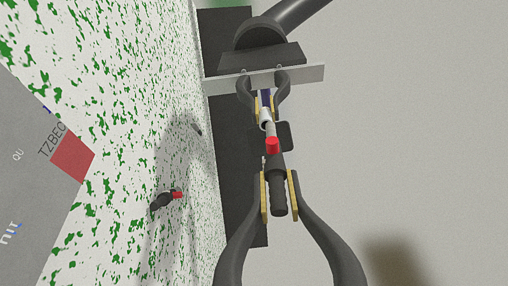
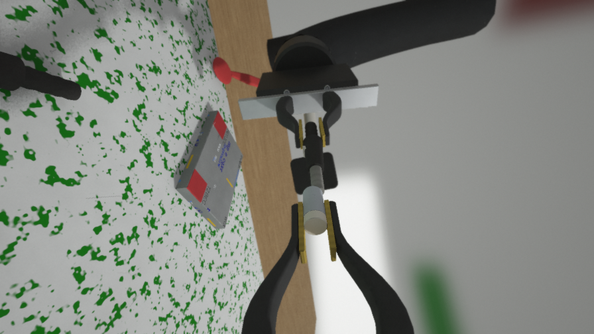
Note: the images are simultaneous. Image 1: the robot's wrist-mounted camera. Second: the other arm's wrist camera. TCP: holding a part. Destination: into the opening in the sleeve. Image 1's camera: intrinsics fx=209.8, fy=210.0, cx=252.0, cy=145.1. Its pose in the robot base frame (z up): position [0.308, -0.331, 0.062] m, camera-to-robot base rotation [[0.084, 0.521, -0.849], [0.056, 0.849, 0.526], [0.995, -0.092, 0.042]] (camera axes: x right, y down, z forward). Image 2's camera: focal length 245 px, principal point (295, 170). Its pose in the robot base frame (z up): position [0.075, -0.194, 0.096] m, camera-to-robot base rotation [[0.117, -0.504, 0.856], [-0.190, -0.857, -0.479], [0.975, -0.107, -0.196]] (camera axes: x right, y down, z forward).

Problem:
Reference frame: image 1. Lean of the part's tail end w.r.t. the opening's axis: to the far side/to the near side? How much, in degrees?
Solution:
Far side, 12 deg
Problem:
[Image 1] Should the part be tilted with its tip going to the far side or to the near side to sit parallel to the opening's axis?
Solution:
Far side
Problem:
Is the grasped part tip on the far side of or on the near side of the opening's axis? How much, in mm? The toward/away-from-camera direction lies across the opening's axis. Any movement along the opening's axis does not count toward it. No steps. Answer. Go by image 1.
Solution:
Near side, 1.9 mm
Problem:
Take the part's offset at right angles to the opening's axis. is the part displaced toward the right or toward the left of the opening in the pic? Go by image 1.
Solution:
toward the right
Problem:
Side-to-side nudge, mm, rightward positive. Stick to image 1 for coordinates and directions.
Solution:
-2.9 mm
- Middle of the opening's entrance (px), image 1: (266, 125)
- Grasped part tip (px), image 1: (270, 124)
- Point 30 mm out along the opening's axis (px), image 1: (267, 148)
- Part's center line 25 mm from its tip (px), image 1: (272, 150)
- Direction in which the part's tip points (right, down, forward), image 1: [0.00, -0.69, 0.73]
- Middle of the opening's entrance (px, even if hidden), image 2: (312, 193)
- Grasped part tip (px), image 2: (318, 192)
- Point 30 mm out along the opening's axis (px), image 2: (310, 165)
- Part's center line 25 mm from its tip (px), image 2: (314, 161)
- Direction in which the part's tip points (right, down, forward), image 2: [0.01, 0.65, -0.76]
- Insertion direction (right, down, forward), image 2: [-0.01, 0.49, -0.87]
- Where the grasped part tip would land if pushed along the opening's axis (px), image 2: (318, 196)
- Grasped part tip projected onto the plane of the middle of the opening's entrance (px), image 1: (270, 122)
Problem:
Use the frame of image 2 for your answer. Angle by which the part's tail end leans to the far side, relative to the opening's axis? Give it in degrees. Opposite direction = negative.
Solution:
-12
